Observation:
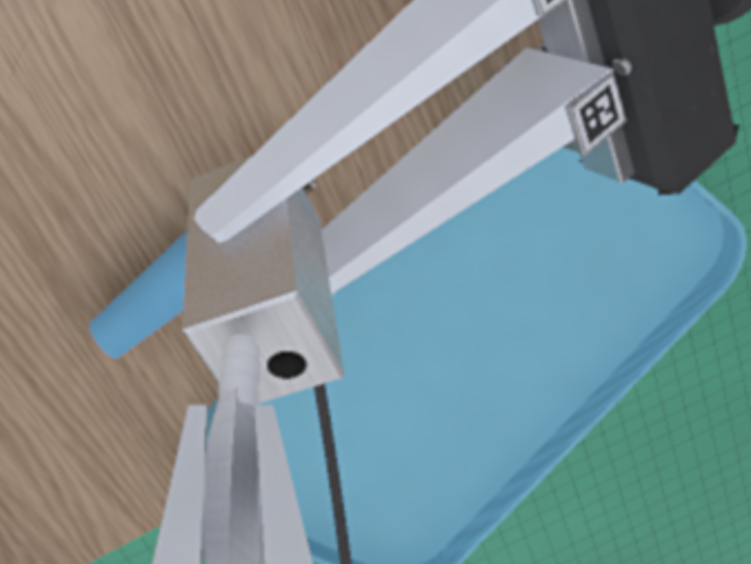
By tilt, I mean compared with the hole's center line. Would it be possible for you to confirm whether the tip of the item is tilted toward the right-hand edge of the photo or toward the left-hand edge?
It is tilted toward the right-hand edge.

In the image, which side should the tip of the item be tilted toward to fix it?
Left

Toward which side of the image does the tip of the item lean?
Right

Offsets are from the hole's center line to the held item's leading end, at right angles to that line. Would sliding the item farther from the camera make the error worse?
No

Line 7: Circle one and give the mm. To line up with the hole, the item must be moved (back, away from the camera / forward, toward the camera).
Back, away from the camera, 10.7 mm

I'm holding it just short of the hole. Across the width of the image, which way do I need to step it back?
To the right.

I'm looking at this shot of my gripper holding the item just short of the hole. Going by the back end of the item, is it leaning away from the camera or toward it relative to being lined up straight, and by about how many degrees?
Away from the camera, 14°

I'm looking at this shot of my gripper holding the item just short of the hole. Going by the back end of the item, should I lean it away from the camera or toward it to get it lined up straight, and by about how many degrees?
Toward the camera, 14°

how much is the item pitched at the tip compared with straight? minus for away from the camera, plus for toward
+14°
